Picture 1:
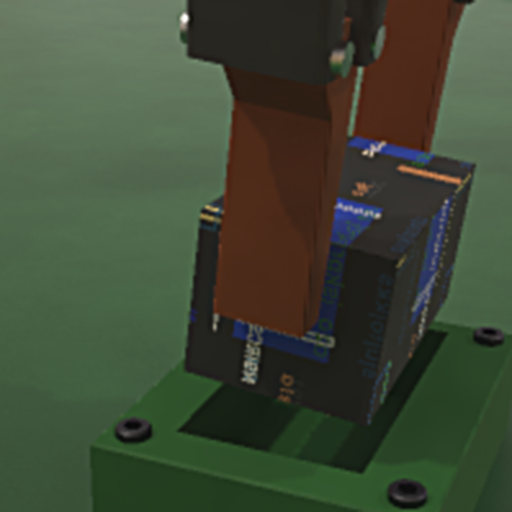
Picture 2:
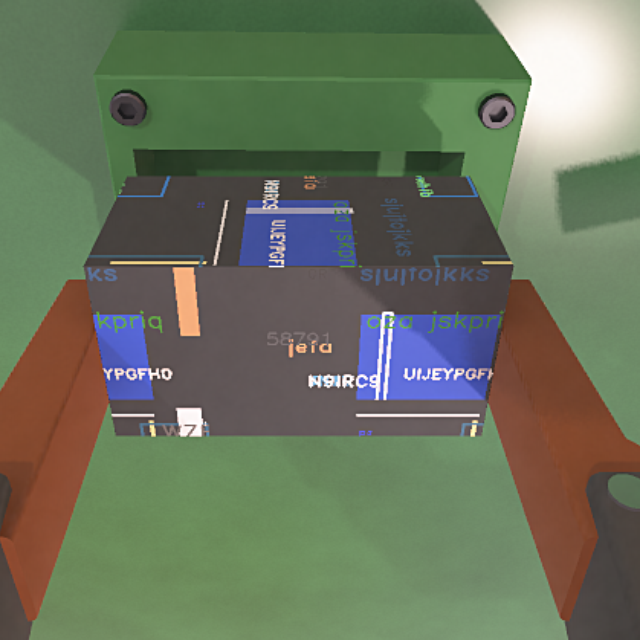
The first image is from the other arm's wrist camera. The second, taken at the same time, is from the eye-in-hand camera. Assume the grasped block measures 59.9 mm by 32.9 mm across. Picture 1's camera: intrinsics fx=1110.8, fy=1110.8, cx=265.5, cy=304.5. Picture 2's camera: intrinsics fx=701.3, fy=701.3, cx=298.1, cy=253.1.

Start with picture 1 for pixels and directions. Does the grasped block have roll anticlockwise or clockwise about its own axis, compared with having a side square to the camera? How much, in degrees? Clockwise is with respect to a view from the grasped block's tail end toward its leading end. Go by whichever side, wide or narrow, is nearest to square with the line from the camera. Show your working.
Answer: Across its leading end, its midline runs from (248, 308) to (412, 354)
Square to the camera, that would run from (243, 316) to (414, 345)
So it's rolled about 14° clockwise
So: 14° clockwise
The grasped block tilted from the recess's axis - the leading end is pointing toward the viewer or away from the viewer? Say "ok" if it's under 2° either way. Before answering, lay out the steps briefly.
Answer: Leading end at (328, 331)
20 mm back along its center line: (344, 233)
If it were straight, that would be at (333, 231)
The difference has a component of 0.7 px toward the viewer
At about 1.84 px/mm, that's 0.7 / 1.84 = 0.4 mm
Its tail end leans asin(0.4 / 20) = 1° that way, so its leading end points away from the viewer
So: ok
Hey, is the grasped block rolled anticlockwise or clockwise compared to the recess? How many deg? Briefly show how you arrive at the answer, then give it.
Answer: Across its leading end, its midline runs from (248, 308) to (412, 354)
Matched to the recess, that would run from (249, 308) to (411, 355)
So it's rolled about 1° anticlockwise
So: 1° anticlockwise
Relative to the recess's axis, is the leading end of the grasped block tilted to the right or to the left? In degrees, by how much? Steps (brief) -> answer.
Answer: Leading end at (328, 331)
20 mm back along its center line: (344, 233)
If it were straight, that would be at (333, 231)
The difference has a component of 11.3 px to the right
At about 5.5 px/mm, that's 11.3 / 5.5 = 2.1 mm
Its tail end leans asin(2.1 / 20) = 6° that way, so its leading end points to the left
So: 6° left
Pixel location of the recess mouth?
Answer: (325, 377)
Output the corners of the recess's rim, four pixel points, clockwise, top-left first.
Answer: (297, 305), (448, 332), (362, 474), (176, 431)
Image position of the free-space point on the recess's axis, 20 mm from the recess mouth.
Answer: (330, 281)
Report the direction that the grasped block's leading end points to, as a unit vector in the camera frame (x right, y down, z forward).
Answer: [-0.13, 0.90, 0.42]
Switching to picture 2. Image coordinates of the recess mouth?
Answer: (298, 226)
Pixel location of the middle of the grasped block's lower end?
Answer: (298, 256)
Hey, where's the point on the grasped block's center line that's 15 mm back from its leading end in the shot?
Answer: (298, 302)
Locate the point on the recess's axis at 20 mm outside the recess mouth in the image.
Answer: (299, 292)
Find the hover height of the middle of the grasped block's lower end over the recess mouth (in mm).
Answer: 9.8
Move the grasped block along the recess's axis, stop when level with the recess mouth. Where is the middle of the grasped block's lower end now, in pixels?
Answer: (298, 225)
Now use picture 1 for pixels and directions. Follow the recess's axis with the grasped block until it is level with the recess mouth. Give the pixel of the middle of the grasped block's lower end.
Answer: (326, 377)
